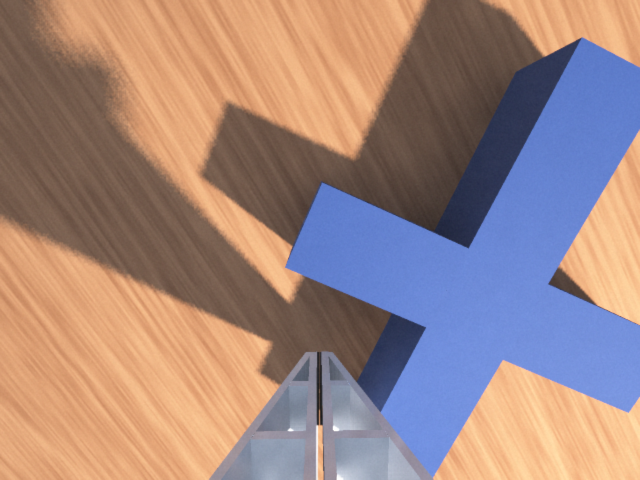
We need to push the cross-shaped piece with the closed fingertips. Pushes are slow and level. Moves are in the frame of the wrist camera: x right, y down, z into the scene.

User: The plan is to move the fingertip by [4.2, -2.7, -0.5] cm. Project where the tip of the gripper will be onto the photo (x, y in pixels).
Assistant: [435, 300]

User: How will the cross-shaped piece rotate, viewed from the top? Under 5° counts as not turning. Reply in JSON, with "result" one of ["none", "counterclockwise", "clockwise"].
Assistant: {"result": "none"}

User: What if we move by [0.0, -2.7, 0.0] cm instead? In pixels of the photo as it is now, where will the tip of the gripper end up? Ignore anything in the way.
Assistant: [319, 297]
